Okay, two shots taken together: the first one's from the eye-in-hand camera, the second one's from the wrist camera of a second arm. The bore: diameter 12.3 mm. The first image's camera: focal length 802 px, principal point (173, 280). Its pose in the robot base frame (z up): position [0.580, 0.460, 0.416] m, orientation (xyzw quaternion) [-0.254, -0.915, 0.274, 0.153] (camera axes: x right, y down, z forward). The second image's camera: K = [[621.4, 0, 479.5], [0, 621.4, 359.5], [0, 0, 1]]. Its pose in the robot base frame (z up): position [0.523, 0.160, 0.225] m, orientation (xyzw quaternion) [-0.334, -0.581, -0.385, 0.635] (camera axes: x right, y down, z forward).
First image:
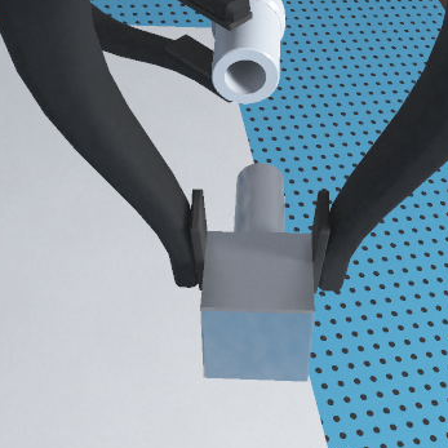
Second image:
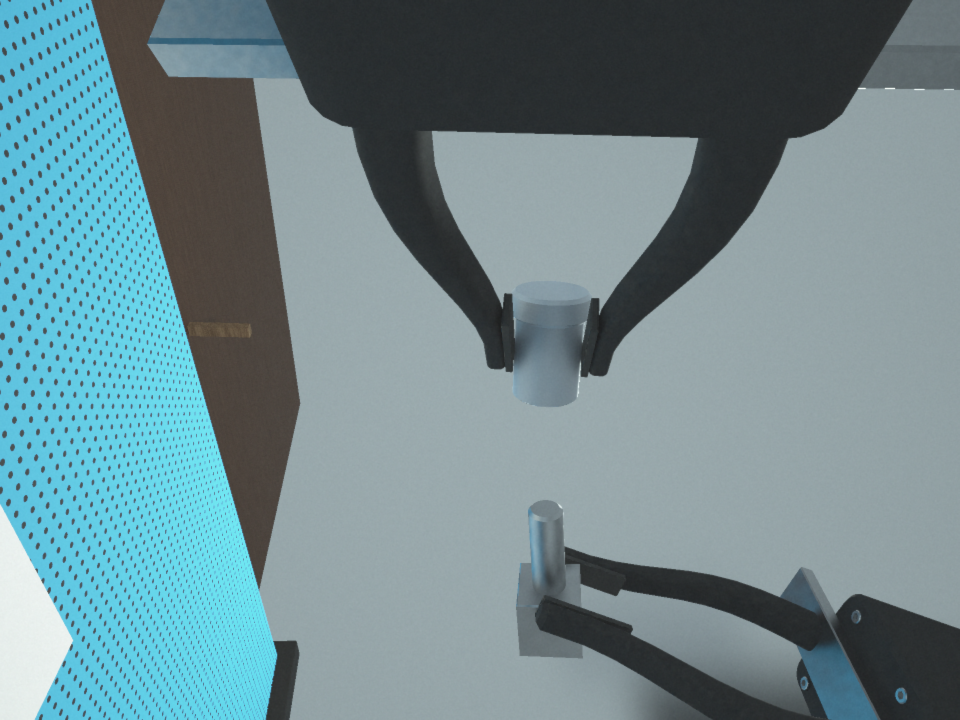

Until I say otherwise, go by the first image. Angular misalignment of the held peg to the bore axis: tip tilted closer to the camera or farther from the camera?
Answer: farther
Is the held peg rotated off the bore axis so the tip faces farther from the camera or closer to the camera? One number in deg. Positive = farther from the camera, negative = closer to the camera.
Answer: 5.8
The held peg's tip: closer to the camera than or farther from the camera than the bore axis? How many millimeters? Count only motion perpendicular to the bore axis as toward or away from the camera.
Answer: 2.7 mm closer
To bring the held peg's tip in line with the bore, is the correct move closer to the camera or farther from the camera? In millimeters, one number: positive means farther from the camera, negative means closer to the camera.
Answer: 2.7
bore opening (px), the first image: (245, 77)
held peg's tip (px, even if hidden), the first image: (260, 179)
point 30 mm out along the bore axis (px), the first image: (241, 145)
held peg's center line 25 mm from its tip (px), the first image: (258, 245)
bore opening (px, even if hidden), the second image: (545, 393)
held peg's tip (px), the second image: (545, 508)
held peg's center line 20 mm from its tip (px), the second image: (547, 555)
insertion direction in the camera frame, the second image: [0.02, -0.93, -0.38]
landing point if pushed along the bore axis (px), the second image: (553, 386)
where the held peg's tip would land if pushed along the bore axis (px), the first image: (263, 69)
